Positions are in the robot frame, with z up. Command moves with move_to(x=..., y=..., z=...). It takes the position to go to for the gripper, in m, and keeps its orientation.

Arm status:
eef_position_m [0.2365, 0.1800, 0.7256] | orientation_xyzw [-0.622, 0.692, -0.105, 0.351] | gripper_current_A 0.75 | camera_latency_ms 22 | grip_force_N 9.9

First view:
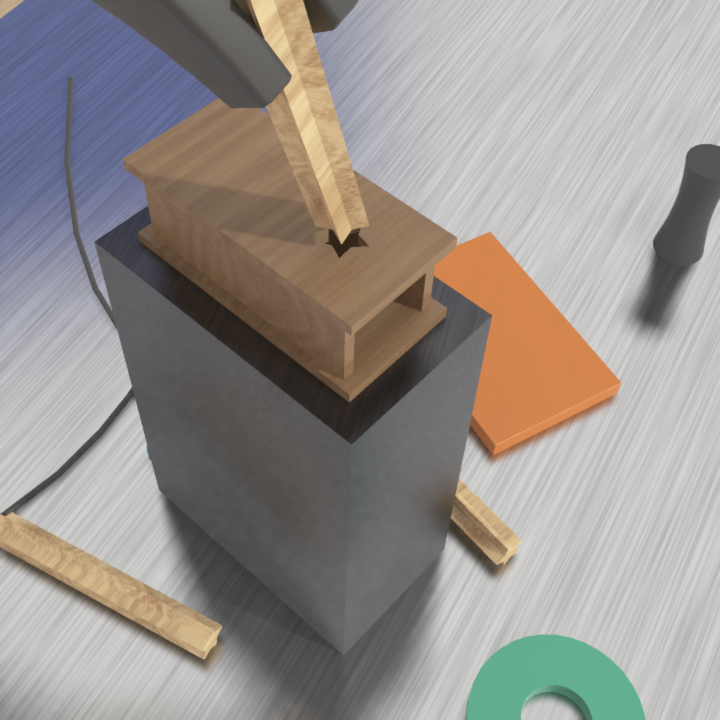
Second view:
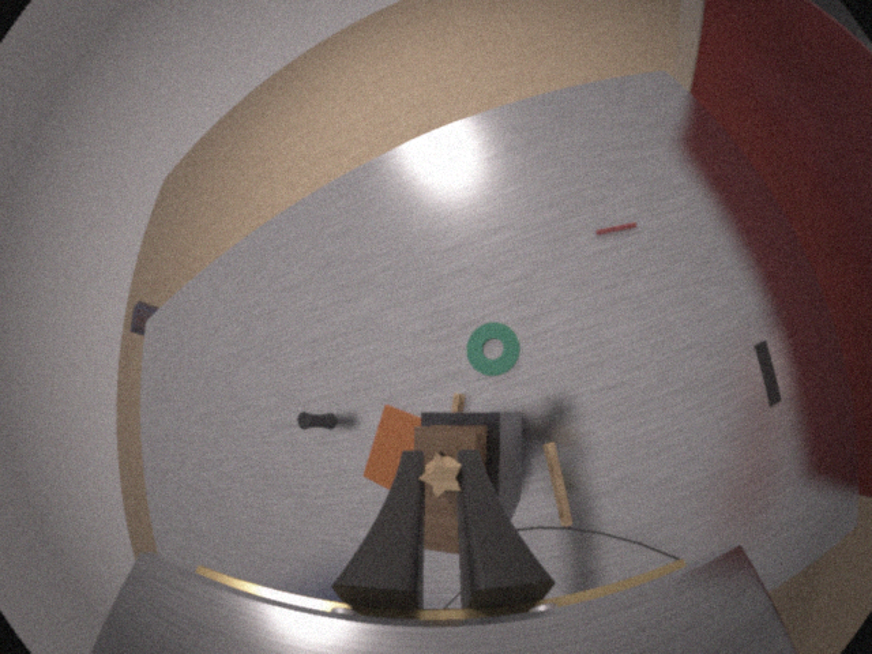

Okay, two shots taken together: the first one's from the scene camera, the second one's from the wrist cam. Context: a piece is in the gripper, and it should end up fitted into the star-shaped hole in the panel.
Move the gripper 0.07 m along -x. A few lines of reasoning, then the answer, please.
Now at [0.2365, 0.1800, 0.7256]
Move by [-0.0700, 0.0000, 0.0000]
x: 0.2365 - 0.0700 = 0.1665
y: 0.1800 + 0.0000 = 0.1800
z: 0.7256 + 0.0000 = 0.7256
So: move_to(x=0.1665, y=0.1800, z=0.7256)

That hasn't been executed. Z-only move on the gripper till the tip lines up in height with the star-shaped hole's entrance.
move_to(x=0.2365, y=0.1800, z=0.7202)

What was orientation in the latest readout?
[-0.622, 0.692, -0.105, 0.351]
